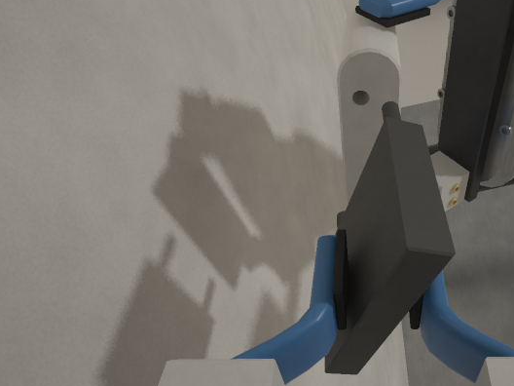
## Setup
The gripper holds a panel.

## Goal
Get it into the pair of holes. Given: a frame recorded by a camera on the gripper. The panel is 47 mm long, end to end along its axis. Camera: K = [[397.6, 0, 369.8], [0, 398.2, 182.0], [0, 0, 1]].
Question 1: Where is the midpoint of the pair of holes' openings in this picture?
(362, 161)
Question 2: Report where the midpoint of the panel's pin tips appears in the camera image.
(363, 167)
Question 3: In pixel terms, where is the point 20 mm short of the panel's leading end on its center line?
(368, 222)
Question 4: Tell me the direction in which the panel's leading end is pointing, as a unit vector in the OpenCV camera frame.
[-0.07, -0.71, 0.70]
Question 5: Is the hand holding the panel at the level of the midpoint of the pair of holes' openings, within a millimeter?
no
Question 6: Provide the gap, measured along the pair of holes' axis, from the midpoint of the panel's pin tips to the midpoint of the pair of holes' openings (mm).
5
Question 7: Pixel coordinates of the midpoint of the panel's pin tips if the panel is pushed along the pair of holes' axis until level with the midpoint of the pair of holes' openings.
(364, 156)
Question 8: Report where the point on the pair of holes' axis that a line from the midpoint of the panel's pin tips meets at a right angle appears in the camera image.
(362, 171)
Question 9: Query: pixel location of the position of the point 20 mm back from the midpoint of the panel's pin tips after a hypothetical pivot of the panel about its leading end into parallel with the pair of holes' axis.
(363, 220)
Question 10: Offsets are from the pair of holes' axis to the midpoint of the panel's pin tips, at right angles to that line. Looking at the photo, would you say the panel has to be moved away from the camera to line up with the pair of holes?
Yes
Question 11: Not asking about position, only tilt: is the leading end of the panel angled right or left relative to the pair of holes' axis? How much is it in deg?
4° left
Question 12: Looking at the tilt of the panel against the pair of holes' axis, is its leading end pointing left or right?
left
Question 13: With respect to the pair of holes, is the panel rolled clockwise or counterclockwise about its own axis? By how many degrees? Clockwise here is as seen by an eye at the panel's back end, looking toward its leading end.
19° clockwise
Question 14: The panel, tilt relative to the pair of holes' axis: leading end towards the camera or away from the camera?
towards
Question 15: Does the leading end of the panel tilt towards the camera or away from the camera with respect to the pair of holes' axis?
towards
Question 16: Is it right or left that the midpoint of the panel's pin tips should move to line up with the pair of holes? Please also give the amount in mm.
0 mm
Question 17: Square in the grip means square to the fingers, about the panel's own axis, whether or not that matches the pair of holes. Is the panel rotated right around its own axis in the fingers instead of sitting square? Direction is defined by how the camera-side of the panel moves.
yes
